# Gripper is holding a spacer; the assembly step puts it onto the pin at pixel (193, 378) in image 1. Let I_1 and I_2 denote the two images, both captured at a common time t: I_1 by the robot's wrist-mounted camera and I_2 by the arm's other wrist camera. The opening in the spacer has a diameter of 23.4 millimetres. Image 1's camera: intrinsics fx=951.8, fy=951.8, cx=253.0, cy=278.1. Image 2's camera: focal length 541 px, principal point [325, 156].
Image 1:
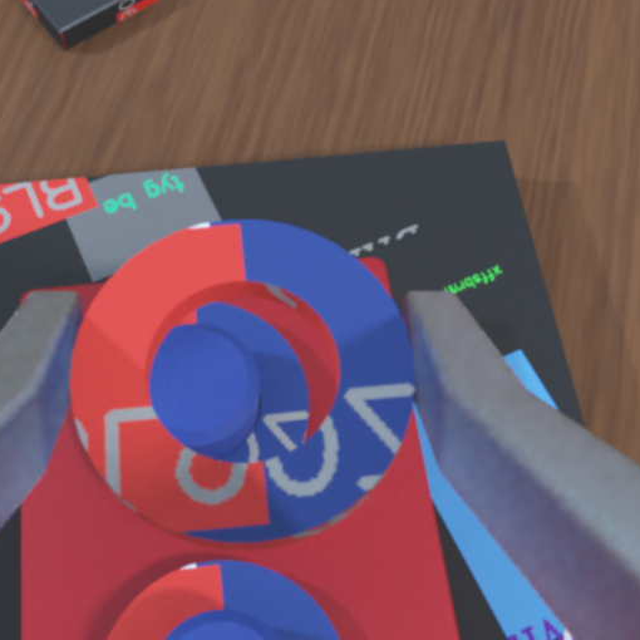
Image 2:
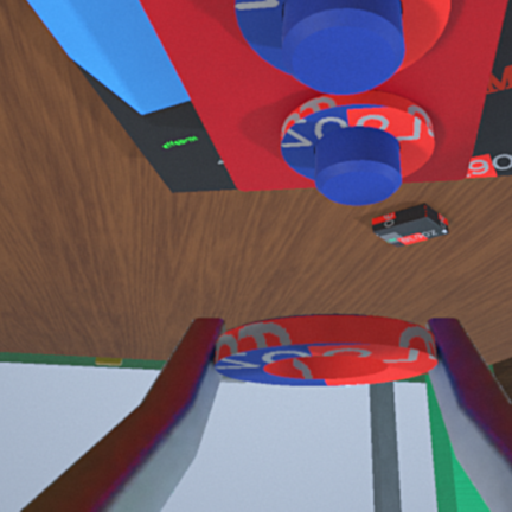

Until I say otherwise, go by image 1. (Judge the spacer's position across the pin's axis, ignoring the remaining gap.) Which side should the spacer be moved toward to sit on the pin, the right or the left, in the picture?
left
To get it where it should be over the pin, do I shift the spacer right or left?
left
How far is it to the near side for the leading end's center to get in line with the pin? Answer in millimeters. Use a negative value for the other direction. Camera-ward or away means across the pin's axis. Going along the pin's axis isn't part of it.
-17
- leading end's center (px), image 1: [243, 381]
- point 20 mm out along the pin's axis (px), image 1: [187, 331]
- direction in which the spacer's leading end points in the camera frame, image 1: [0.01, 0.45, 0.89]
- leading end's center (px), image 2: [325, 343]
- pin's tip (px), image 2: [358, 189]
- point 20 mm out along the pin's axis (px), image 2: [361, 263]
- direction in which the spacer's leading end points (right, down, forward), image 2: [-0.02, -0.85, 0.53]
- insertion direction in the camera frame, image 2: [0.00, -0.85, 0.52]
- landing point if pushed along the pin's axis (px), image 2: [325, 156]
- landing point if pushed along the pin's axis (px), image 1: [243, 473]
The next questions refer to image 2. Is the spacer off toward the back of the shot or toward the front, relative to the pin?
Toward the front
